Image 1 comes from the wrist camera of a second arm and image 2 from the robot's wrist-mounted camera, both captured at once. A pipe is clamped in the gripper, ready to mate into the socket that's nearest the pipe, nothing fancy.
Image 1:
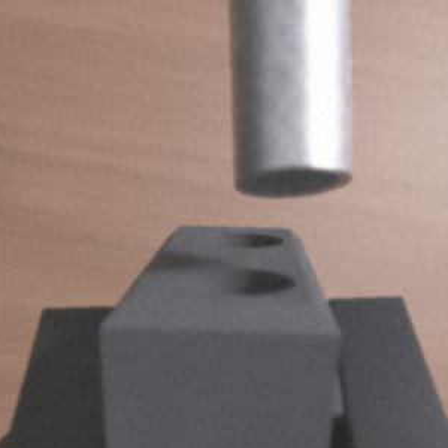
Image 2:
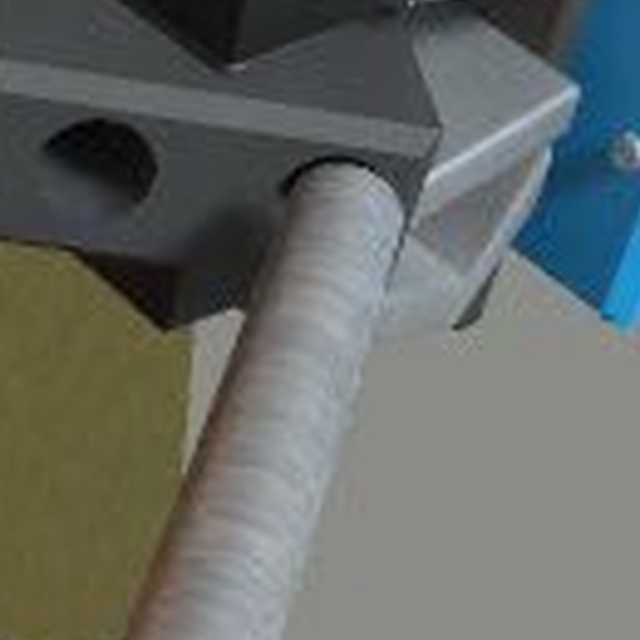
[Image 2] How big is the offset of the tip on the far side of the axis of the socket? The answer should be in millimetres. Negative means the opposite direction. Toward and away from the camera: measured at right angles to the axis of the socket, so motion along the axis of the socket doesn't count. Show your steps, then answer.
Image 2: tip at (345, 214), socket at (330, 205)
Image 1: tip at (292, 183), socket at (235, 280)
Let g be the gap along the axis, d the offset away from image 2's camera, and s the offset to the right in image 2
s ≈ 1.2 mm
In image 2 it looks 1.2 mm out along the axis: 0.59 g + 0.81 d = 1.2
In image 1 it looks 9.6 mm out along the axis: 0.97 g - 0.11 d - 0.2 s = 9.6
Solving: g = 9.5 mm, d = -5.5 mm
Answer: -5.5

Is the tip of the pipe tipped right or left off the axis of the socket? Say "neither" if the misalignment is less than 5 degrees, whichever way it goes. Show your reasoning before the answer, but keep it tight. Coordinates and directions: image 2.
Tip at (345, 214)
50 mm back along its center line: (231, 554)
If it were straight, that would be at (447, 567)
The difference has a component of 204.0 px left
At about 12.43 px/mm, that's 204.0 / 12.43 = 16.4 mm
Its tail end leans asin(16.4 / 50) = 19° that way, so its tip points right
Answer: Right

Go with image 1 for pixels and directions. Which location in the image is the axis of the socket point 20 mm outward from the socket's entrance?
(243, 61)

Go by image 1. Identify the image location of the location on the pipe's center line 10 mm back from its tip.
(290, 79)

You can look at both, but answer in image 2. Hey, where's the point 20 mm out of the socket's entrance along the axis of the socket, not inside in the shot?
(364, 322)

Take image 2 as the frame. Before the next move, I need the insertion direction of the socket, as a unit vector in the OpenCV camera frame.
[-0.05, -0.52, 0.85]

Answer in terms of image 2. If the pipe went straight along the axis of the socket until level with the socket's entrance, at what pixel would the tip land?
(329, 161)

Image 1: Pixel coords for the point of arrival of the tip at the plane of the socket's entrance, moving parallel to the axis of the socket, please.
(286, 278)
